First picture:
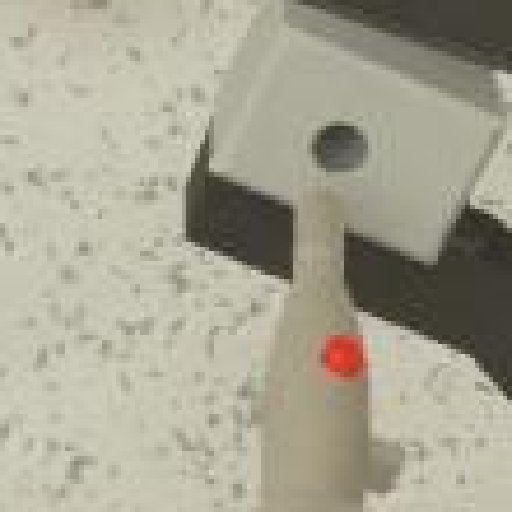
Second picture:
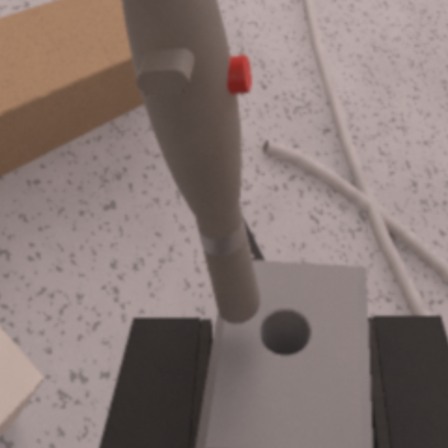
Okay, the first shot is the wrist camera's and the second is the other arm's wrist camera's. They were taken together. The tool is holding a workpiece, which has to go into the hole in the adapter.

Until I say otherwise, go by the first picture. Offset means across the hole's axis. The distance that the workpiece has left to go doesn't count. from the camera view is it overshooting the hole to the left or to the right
to the left

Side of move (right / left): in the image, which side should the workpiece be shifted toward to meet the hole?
Right

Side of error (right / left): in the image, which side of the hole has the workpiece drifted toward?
Left

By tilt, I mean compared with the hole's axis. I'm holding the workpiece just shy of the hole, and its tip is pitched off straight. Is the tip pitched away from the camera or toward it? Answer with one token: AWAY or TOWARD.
TOWARD

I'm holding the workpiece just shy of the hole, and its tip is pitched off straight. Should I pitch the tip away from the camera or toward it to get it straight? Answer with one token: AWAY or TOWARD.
AWAY

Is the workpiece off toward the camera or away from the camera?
away from the camera

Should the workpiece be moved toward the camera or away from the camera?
toward the camera

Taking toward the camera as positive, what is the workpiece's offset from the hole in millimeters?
-3.3 mm

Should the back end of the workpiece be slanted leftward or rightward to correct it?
It should be slanted rightward.

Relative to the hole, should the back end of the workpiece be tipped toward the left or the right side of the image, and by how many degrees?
Toward the right side, 3 degrees
